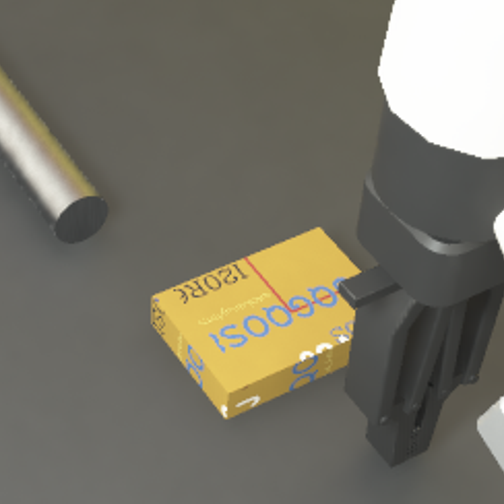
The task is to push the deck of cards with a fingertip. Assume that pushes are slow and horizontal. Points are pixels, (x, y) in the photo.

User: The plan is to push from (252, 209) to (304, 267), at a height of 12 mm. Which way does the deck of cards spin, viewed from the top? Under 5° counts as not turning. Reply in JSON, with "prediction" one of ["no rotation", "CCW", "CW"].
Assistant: {"prediction": "CW"}
